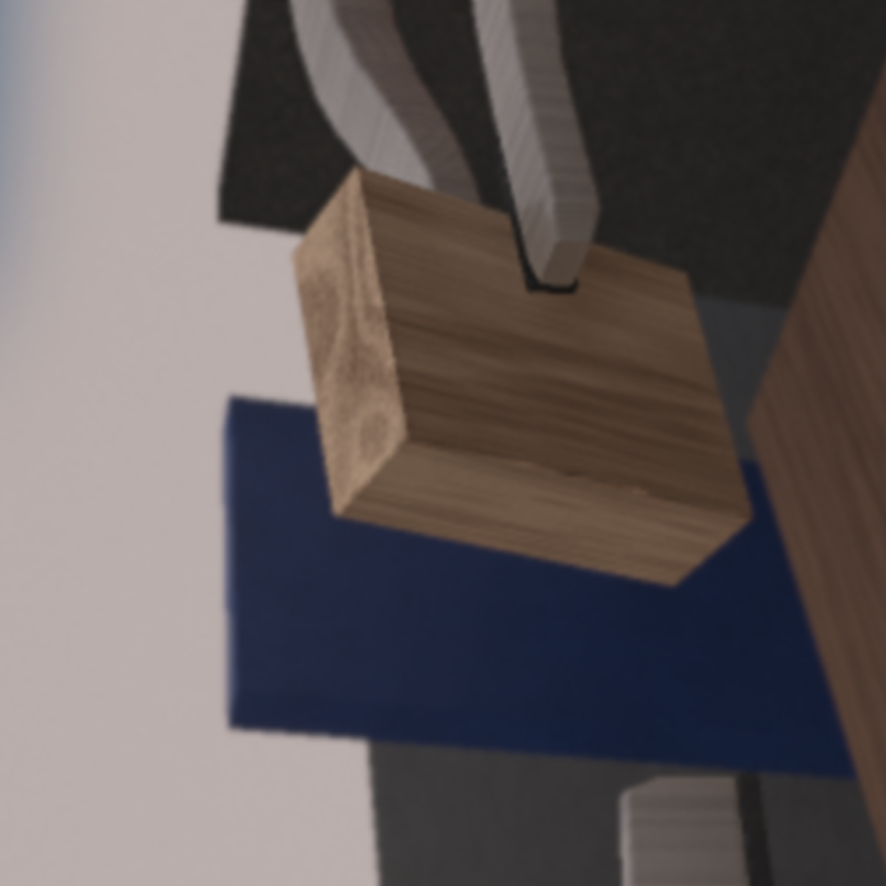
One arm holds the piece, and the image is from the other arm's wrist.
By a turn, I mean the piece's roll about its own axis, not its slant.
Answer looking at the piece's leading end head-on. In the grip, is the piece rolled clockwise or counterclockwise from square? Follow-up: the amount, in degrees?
clockwise, 17.8°
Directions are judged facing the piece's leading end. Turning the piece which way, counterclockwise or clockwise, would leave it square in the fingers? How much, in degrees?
counterclockwise, 17.8°
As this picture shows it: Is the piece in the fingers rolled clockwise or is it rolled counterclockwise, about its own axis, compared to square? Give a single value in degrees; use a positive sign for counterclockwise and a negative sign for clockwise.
-17.8
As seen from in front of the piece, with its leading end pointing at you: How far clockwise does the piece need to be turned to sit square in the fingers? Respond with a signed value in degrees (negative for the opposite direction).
-17.8
